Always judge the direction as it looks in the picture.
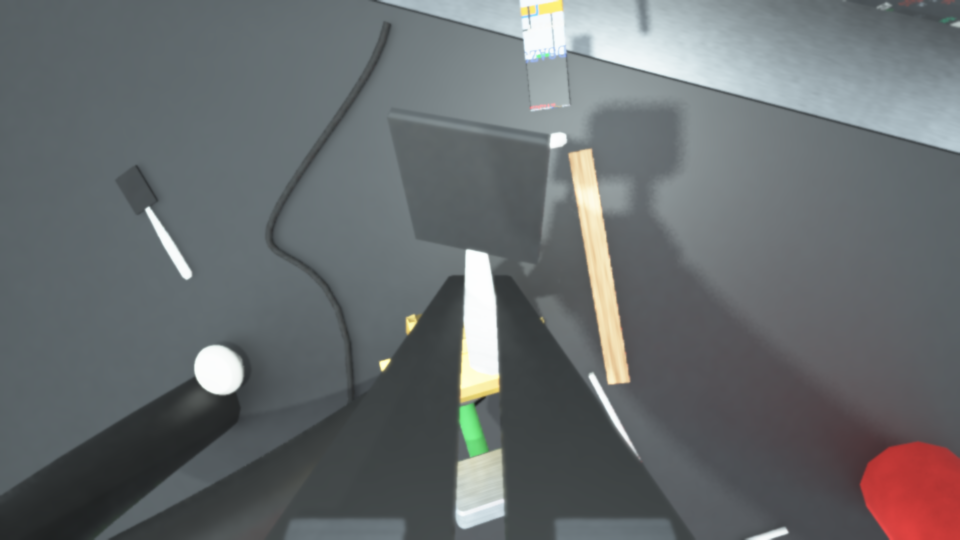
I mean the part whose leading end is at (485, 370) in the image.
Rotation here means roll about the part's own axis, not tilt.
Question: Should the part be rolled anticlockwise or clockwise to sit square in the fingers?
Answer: Anticlockwise
